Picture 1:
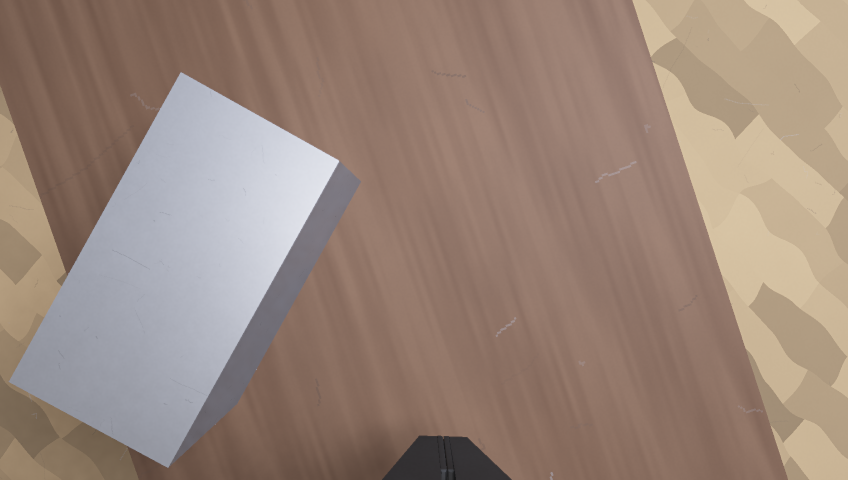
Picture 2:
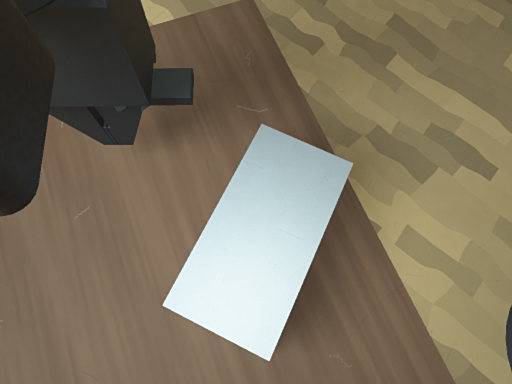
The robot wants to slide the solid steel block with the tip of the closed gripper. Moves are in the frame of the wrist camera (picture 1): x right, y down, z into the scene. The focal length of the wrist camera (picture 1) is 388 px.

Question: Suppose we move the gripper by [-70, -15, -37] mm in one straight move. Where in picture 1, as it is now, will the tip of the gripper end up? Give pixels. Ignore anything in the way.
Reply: [133, 465]

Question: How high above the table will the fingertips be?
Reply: 55 mm

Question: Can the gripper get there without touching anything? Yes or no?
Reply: Yes
